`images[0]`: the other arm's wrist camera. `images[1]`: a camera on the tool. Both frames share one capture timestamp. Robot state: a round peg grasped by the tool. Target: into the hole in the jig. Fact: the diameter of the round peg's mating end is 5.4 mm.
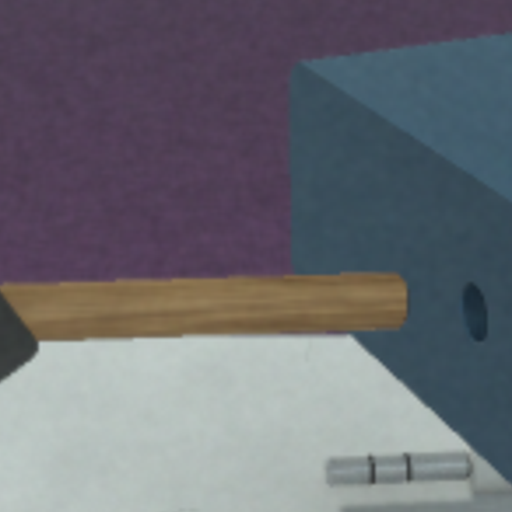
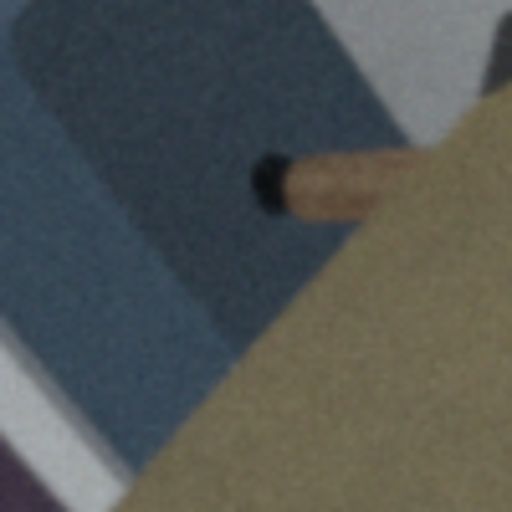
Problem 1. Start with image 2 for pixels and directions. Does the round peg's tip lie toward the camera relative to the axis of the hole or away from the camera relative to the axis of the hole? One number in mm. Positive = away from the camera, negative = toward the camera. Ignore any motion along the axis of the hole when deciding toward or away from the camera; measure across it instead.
-3

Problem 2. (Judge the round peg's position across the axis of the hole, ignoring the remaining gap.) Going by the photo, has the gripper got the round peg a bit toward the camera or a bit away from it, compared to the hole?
A bit toward the camera, 3 mm.

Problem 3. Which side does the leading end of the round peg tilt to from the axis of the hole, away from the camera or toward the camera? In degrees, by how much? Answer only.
Away, 5.9°
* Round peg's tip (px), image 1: [398, 300]
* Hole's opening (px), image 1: [473, 313]
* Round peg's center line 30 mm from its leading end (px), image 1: [90, 311]
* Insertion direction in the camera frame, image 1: [0.98, -0.15, 0.13]
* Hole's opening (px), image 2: [279, 182]
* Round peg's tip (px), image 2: [311, 188]
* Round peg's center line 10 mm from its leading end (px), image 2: [378, 184]
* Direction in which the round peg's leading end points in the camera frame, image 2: [-0.70, 0.03, 0.72]
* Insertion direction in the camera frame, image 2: [-0.76, 0.11, 0.65]
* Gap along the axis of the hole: 8 mm
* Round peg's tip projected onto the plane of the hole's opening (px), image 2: [257, 198]
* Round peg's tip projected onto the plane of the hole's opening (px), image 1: [476, 288]

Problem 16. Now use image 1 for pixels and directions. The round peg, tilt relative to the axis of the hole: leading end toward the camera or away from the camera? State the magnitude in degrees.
Away, 2.8°

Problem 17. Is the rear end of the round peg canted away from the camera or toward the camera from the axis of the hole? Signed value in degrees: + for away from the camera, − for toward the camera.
-2.8
